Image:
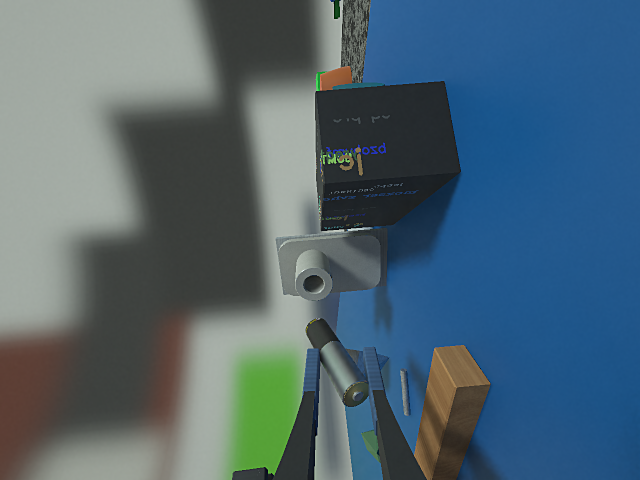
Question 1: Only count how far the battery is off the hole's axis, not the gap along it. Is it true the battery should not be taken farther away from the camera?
Yes
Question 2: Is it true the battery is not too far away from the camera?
No
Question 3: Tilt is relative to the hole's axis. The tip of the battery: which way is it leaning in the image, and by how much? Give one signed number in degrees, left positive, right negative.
19°
